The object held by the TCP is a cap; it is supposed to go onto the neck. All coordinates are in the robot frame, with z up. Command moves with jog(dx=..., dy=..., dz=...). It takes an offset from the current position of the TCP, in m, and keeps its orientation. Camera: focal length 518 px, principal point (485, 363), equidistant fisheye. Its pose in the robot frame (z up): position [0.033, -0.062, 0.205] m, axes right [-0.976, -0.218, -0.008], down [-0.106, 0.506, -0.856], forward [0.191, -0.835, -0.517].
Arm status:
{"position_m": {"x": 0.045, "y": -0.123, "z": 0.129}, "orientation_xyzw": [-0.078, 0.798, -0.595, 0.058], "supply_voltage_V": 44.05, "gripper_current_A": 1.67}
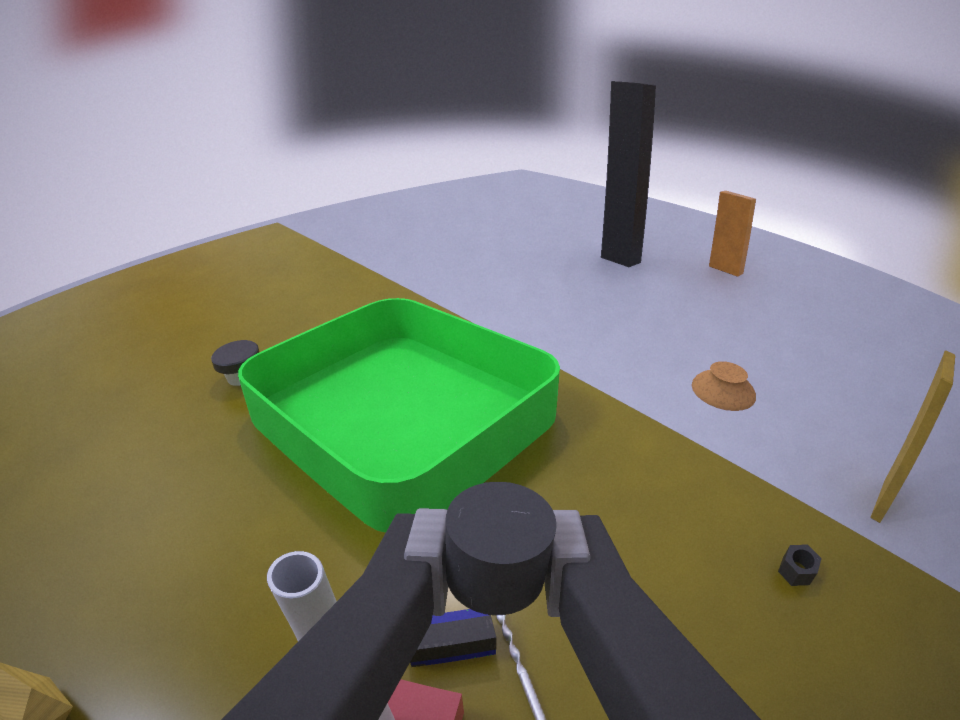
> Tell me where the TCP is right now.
{"x": 0.045, "y": -0.123, "z": 0.129}

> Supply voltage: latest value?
44.05 V

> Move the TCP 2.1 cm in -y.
jog(dx=0.000, dy=-0.021, dz=0.000)

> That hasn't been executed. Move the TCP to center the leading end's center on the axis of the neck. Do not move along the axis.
jog(dx=0.039, dy=0.006, dz=0.000)
